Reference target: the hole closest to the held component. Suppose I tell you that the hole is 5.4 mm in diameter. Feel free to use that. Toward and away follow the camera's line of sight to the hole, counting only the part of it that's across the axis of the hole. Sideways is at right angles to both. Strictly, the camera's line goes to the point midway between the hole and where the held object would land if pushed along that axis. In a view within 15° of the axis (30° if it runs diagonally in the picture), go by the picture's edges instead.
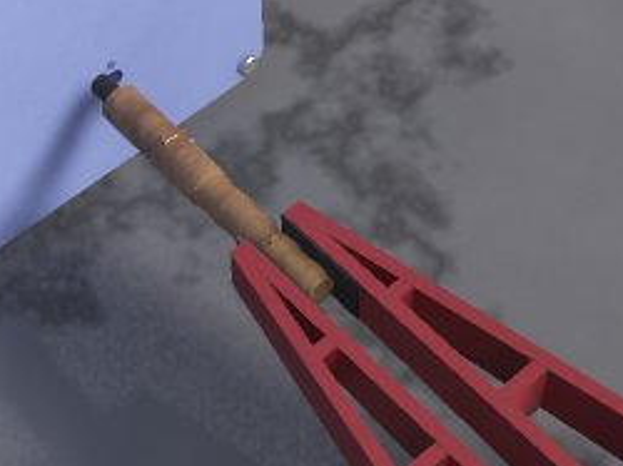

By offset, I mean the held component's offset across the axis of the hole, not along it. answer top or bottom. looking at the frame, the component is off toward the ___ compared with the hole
bottom
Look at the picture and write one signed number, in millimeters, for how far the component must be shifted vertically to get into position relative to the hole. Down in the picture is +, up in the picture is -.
-2 mm
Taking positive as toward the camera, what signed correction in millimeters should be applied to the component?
-4 mm
